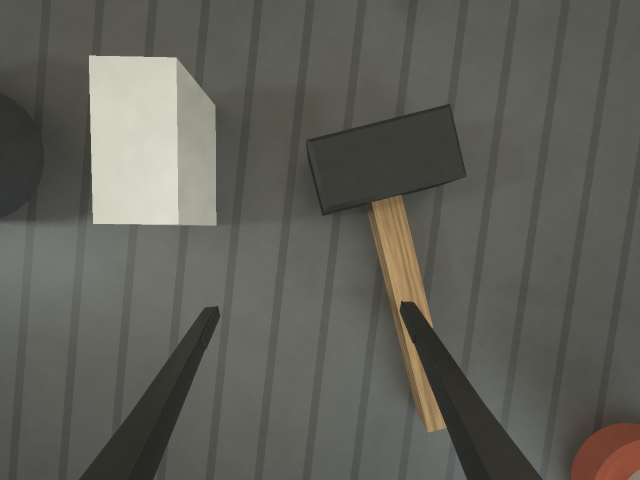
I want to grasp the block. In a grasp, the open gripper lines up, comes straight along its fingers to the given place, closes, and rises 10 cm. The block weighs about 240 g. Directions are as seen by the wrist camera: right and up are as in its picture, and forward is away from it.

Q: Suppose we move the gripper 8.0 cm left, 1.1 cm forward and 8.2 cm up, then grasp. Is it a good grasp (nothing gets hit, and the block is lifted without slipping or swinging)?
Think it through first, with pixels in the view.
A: Open fingertips: (97, 174) and (267, 171)
Their height above the table: 4.2 cm
Way in: clear.
The fingers overlap it by 2.1 cm from their tips.
Width at the pads: 4.9 cm
Once gripped, the pads press on it about 5° from head-on.
Weight: about 240 g
Center of mass: (163, 155)
The pads can hold that.
Answer: Yes

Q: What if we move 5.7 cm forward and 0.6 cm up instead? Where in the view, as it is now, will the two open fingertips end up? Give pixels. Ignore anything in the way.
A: (245, 284) and (379, 281)

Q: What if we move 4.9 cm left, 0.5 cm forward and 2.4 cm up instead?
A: (139, 269) and (316, 265)

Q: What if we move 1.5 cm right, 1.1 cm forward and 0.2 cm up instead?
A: (250, 303) and (419, 299)

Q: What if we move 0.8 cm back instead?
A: (214, 314) and (404, 309)

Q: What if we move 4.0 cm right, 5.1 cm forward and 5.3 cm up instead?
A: (296, 224) and (432, 221)
